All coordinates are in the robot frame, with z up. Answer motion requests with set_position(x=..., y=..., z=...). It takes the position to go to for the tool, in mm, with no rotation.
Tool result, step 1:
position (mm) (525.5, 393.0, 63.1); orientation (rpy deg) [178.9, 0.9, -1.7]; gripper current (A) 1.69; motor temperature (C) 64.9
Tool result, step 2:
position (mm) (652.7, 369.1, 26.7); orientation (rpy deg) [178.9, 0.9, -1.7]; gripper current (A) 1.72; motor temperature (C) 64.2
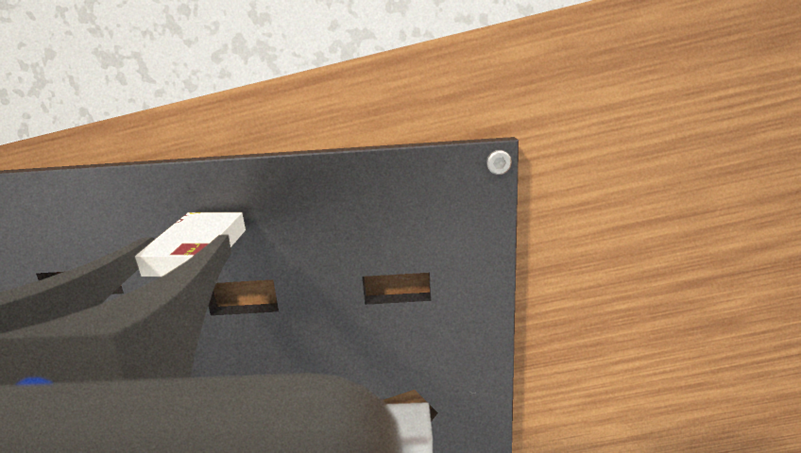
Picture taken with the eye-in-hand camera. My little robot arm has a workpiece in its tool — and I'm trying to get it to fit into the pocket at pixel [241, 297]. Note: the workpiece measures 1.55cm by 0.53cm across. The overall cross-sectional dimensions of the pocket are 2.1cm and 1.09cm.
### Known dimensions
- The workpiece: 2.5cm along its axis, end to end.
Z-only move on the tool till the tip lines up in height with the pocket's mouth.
set_position(x=652.7, y=369.1, z=24.3)
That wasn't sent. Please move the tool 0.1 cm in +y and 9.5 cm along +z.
set_position(x=652.7, y=370.1, z=121.7)
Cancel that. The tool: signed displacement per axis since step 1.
(127.2, -23.9, -36.4)
